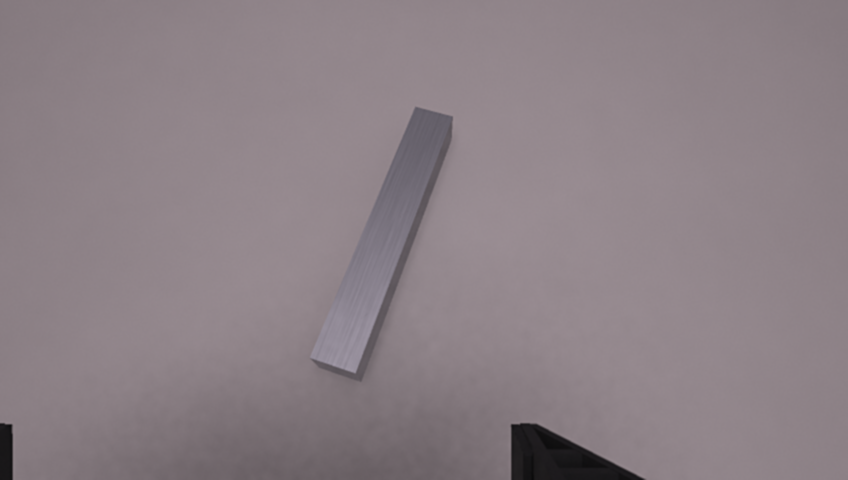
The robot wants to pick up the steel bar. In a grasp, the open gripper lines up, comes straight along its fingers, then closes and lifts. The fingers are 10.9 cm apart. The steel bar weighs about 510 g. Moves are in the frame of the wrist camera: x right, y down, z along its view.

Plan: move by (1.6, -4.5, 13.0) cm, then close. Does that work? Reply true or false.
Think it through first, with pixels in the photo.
Open fingertips: (262, 249) and (499, 248)
Their height above the table: 2.9 cm
Way in: clear.
Between the pads: nothing. They close 0.4 cm short of it.
Answer: false
